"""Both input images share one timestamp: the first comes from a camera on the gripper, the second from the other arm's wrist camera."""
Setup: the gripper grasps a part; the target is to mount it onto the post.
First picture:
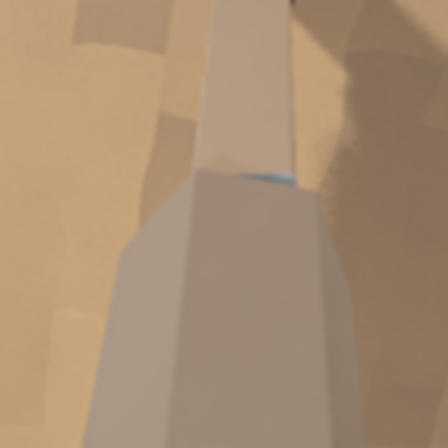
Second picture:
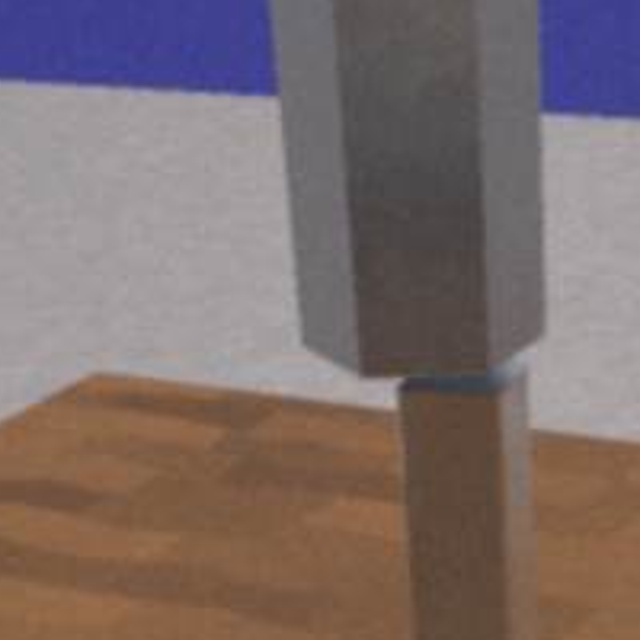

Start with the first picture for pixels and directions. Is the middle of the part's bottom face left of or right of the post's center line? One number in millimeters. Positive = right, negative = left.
-0.6

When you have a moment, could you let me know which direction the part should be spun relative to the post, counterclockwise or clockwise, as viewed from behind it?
Counterclockwise

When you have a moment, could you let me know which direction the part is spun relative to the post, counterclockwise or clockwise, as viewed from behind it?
Clockwise

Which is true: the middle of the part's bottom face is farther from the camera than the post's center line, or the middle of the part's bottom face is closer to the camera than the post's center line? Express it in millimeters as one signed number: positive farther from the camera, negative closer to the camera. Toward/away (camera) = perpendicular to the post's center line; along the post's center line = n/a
3.6

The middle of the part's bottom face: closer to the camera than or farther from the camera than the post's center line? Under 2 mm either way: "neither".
Farther

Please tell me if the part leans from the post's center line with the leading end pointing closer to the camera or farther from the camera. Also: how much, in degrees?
0°
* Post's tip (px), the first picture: x=244, y=222
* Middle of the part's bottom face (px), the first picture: x=235, y=269
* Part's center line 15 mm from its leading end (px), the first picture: x=231, y=353
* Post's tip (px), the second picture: x=462, y=375
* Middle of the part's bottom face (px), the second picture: x=424, y=342
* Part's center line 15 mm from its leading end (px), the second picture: x=414, y=168
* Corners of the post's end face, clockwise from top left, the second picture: x=426, y=354, x=529, y=360, x=501, y=397, x=393, y=390
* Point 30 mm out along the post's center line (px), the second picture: x=445, y=9
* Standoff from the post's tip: 2.5 mm
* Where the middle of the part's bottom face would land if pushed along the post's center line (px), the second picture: x=426, y=369
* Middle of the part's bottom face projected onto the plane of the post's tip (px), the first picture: x=236, y=257
